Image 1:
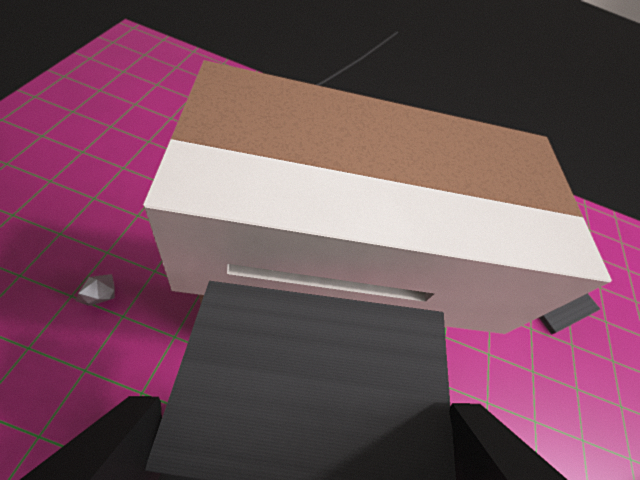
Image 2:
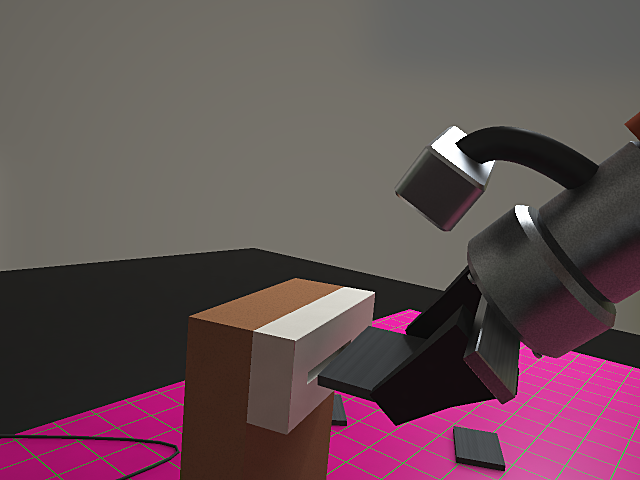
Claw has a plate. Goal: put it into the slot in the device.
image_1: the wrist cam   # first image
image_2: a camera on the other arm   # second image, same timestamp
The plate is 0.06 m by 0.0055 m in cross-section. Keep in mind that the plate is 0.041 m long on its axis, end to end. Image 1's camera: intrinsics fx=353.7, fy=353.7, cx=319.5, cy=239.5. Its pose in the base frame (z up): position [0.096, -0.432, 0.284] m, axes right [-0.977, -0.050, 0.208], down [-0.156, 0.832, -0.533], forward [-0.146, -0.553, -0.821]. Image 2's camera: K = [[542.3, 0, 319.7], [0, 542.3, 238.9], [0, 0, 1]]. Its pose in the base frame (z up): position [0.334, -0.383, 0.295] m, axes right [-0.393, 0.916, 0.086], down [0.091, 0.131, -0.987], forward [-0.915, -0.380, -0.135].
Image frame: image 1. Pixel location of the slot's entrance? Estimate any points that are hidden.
(333, 284)

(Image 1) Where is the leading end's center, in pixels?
(324, 300)

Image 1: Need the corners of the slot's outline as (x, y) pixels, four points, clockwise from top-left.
(227, 263), (435, 293), (425, 301), (227, 274)

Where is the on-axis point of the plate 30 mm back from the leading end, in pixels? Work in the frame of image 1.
(307, 429)

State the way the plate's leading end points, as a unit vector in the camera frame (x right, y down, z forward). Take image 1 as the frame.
[0.13, -0.82, 0.56]

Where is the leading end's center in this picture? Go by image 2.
(344, 352)

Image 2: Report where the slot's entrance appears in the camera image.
(331, 359)

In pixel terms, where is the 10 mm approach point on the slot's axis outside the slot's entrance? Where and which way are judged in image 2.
(348, 363)

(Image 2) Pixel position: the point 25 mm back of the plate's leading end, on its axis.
(390, 364)

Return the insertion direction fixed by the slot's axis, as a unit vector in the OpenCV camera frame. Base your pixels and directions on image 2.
[-0.92, -0.13, 0.38]

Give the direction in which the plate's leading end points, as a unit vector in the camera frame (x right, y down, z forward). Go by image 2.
[-0.88, -0.14, 0.45]

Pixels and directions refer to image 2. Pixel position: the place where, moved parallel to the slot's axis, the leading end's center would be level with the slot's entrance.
(329, 349)

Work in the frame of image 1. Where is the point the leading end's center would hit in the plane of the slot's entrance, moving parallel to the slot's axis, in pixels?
(325, 271)

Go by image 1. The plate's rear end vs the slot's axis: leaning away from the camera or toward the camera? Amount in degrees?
toward, 0.6°

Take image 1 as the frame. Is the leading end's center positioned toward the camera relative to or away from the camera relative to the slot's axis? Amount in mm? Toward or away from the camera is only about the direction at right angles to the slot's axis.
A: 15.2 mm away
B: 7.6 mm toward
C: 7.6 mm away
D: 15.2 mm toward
B

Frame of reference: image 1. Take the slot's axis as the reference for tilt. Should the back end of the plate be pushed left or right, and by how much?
Right, 4.4°

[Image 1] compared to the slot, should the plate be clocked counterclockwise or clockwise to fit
clockwise

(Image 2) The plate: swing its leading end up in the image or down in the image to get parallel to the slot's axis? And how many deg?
down, 1.9°

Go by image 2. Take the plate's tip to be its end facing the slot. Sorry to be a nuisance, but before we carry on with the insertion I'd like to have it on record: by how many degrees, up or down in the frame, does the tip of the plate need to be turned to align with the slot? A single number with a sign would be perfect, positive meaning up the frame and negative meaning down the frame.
-1.9°
